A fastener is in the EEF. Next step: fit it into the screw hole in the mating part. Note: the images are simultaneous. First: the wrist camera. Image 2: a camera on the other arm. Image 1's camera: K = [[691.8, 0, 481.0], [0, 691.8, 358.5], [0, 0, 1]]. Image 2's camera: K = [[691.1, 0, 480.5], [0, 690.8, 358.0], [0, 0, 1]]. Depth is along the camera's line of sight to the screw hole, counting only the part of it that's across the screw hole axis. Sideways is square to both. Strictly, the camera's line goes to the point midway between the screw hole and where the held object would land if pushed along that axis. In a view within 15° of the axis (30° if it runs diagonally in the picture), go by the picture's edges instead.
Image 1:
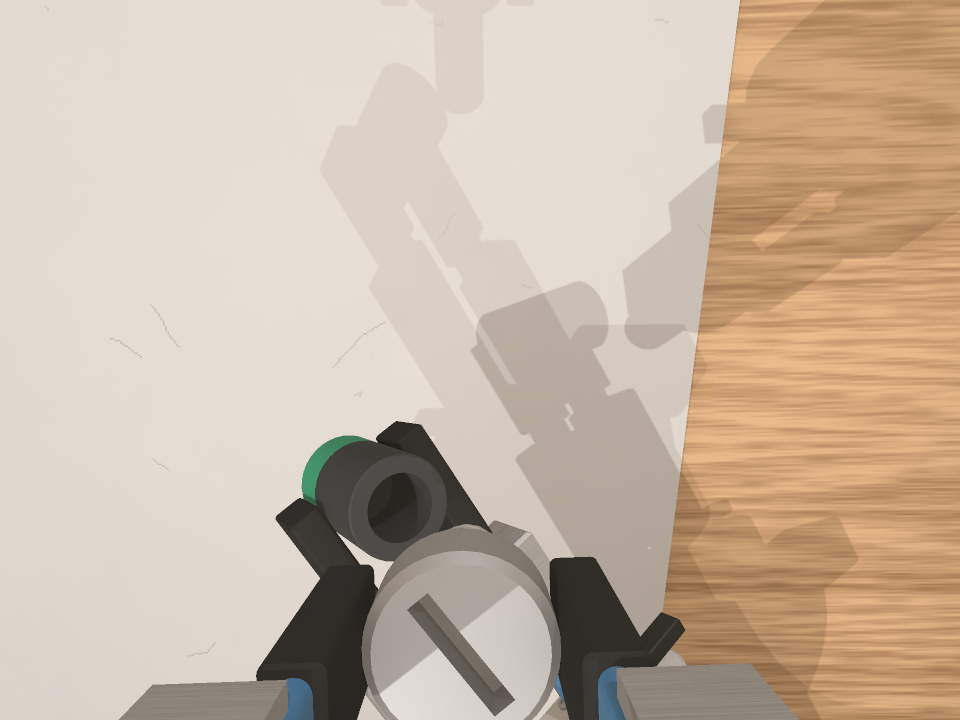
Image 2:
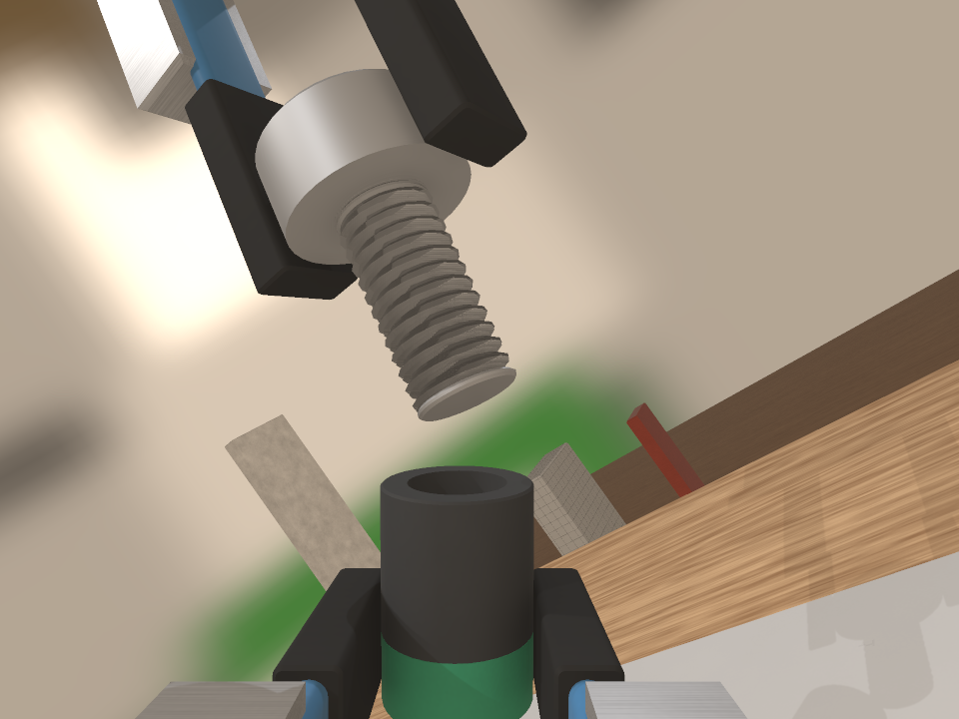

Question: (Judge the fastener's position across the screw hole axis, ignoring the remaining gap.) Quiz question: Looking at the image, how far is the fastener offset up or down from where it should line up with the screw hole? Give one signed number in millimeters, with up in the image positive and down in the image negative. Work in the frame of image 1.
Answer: -3.2 mm
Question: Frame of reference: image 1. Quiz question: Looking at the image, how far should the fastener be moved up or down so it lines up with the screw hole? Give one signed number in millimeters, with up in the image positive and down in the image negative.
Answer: +3.2 mm
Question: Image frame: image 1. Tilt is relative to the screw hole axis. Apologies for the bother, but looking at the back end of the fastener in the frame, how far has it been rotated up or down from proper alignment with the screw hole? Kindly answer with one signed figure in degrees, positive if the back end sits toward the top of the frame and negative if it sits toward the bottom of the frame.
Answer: -15°
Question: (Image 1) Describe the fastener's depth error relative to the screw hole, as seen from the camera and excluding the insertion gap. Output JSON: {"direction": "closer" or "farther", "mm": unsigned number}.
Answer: {"direction": "farther", "mm": 12.3}
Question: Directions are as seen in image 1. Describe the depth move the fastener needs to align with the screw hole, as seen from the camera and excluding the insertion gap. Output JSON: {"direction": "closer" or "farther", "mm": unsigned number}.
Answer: {"direction": "closer", "mm": 12.3}
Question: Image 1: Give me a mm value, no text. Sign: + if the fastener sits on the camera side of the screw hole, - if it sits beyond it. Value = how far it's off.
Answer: -12.3
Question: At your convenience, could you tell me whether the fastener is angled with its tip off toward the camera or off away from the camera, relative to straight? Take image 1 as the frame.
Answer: Away
